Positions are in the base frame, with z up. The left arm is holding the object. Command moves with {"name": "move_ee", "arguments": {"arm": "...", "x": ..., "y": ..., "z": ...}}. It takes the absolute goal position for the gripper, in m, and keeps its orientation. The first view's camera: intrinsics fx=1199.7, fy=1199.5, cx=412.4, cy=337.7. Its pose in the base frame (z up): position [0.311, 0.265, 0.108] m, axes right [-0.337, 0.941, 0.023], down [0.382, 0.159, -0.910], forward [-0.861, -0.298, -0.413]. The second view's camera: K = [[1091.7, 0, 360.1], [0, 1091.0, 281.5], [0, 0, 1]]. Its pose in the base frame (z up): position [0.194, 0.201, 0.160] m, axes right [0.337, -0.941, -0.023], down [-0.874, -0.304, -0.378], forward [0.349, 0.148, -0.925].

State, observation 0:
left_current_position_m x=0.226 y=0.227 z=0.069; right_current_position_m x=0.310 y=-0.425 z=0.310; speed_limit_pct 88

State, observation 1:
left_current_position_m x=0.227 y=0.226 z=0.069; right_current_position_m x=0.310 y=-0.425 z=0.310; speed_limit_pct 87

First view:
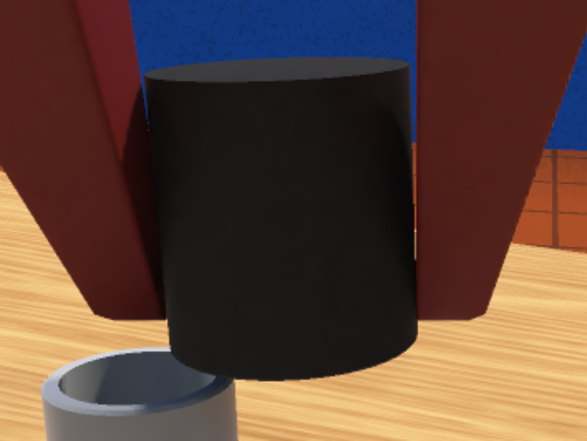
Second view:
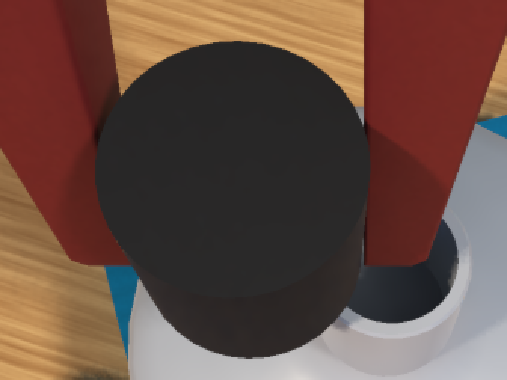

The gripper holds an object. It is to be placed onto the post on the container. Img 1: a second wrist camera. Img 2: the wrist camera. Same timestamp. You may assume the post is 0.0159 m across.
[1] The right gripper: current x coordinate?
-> 0.310 m
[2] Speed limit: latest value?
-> 87%
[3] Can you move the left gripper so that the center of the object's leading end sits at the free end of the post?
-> {"name": "move_ee", "arguments": {"arm": "left", "x": 0.232, "y": 0.214, "z": 0.066}}
